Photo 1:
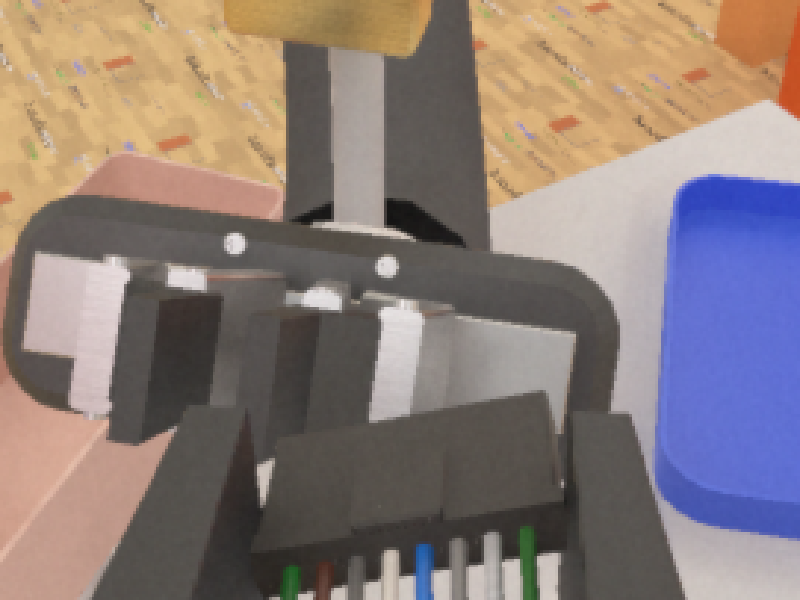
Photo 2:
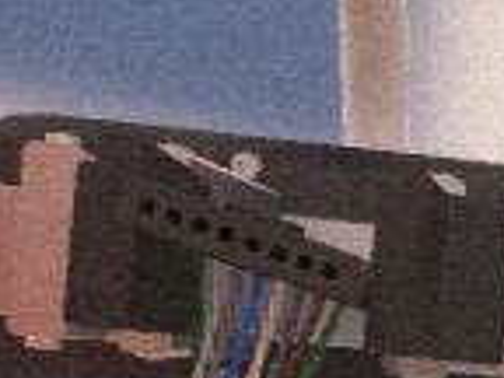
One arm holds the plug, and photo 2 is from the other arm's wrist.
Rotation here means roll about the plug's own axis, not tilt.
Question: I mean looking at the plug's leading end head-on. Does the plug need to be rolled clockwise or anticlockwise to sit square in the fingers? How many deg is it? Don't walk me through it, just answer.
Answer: Anticlockwise, 14°
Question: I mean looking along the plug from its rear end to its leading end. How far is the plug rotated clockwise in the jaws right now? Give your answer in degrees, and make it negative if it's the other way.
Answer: -14
